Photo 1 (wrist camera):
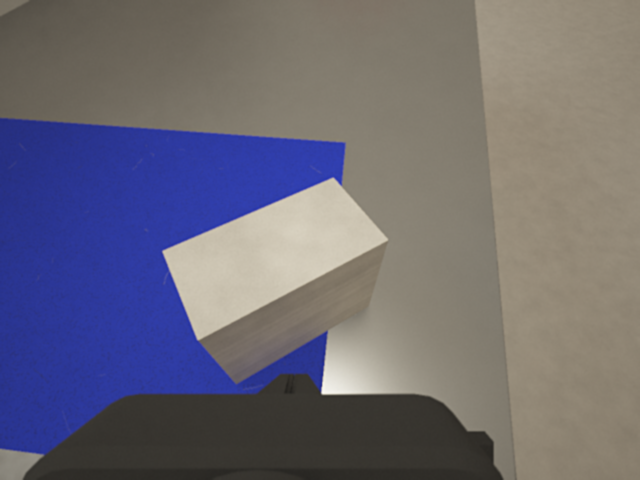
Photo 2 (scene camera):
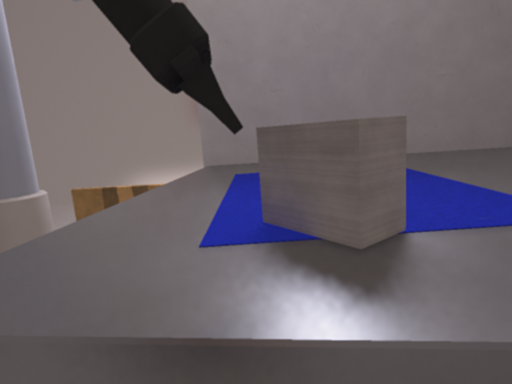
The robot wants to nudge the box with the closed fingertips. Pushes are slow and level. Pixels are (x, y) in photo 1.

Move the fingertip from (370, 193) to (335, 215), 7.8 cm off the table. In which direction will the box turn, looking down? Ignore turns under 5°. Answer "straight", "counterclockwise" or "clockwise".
straight
